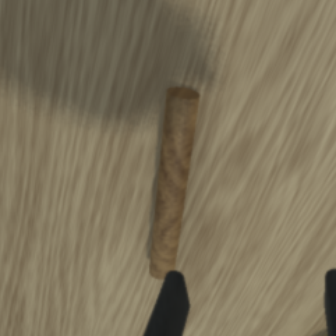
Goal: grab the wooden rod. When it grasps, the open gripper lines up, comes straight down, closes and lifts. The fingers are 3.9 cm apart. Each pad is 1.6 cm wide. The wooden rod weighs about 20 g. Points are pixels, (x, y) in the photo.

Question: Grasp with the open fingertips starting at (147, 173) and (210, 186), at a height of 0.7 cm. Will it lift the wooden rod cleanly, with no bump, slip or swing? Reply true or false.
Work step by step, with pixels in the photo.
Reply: Way in: clear.
The fingers overlap it by 1.1 cm from their tips.
Width at the pads: 1.7 cm
Once gripped, the pads press on it head-on.
Weight: about 20 g
Center of mass: (171, 193), 1.0 cm horizontally from the middle of where it's gripped
The pads can hold that.
Answer: true
